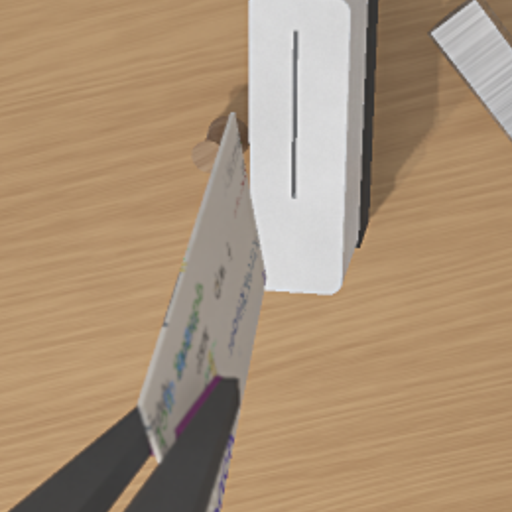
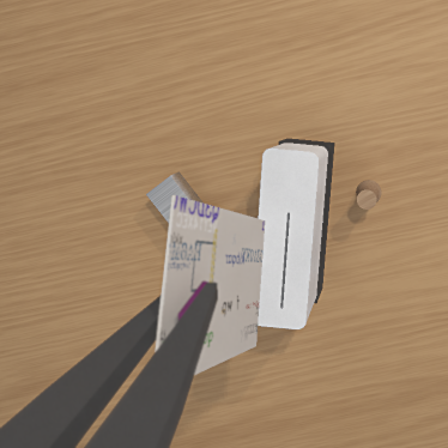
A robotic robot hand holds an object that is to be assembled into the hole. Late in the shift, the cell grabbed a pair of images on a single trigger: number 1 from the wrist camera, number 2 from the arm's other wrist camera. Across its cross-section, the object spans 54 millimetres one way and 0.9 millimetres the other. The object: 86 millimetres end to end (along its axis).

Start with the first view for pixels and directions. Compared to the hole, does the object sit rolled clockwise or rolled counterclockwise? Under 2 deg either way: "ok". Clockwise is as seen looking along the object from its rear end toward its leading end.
counterclockwise
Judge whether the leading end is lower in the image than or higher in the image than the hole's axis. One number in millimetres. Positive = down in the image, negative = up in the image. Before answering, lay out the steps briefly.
Leading end at (250, 200), hole at (294, 117)
Gap along the axis ≈ 54.5 mm
Pushed straight in, it lands at (295, 140)
Its miss has a component of 22.7 px down in the image
Scale that way ≈ 3.06 px/mm
Offset = 22.7 / 3.06 = 7.4 mm
Answer: 7.4
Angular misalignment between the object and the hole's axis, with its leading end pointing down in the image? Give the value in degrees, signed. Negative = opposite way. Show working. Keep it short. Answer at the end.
Leading end at (250, 200)
50 mm back along its center line: (213, 348)
If it were straight, that would be at (184, 288)
The difference has a component of 66.6 px down in the image
At about 4.38 px/mm, that's 66.6 / 4.38 = 15.2 mm
Its rear end leans asin(15.2 / 50) = 18° that way, so its leading end points up in the image
Answer: -18
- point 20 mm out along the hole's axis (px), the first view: (280, 135)
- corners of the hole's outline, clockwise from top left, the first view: (293, 33), (298, 33), (296, 196), (291, 195)
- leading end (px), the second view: (260, 281)
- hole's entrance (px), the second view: (285, 261)
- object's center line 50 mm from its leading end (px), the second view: (214, 286)
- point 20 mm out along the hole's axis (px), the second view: (276, 272)
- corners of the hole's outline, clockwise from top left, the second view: (287, 213), (290, 214), (283, 307), (280, 307)
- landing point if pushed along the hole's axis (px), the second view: (285, 247)
